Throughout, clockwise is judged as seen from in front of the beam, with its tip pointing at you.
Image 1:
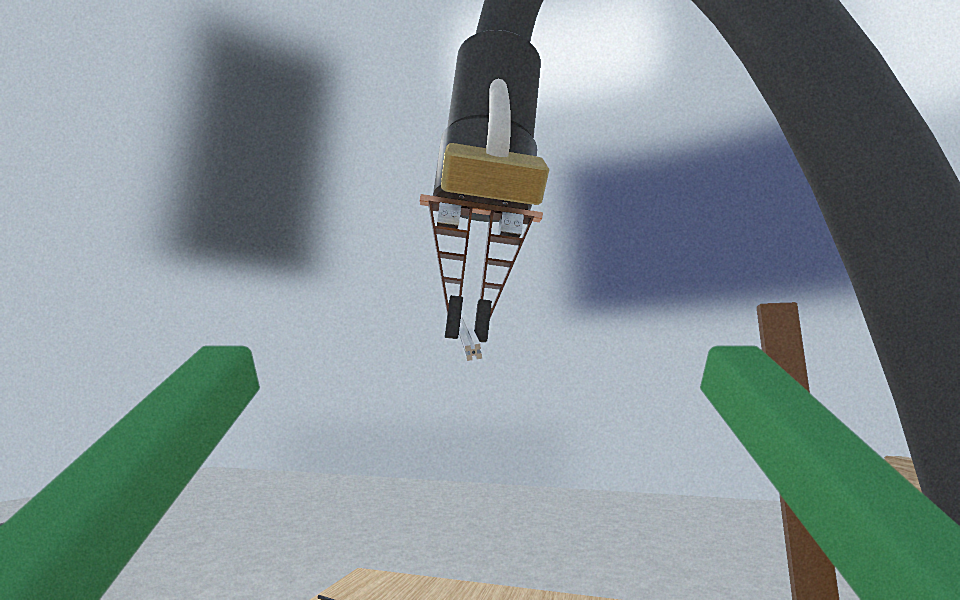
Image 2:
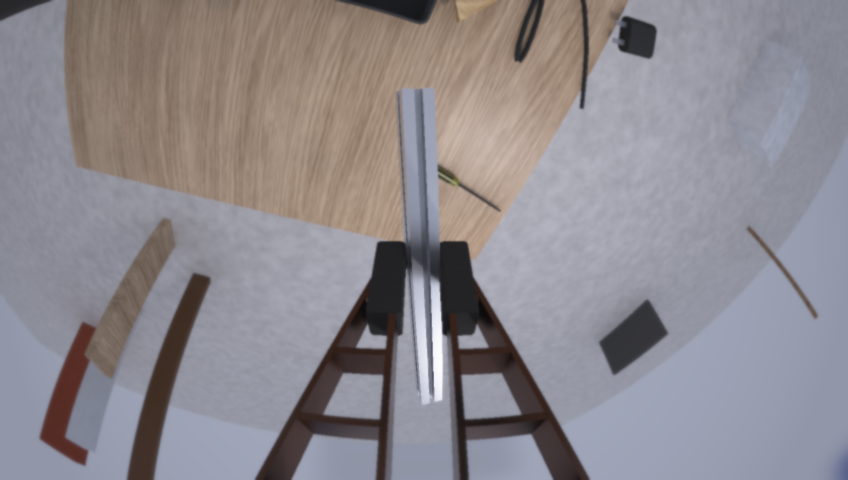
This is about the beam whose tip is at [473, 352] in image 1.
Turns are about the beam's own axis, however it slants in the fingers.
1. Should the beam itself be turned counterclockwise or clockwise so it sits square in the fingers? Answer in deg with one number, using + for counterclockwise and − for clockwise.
-16
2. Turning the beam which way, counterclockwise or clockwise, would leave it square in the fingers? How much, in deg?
Clockwise, 16°
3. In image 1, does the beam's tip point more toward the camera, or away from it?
Toward
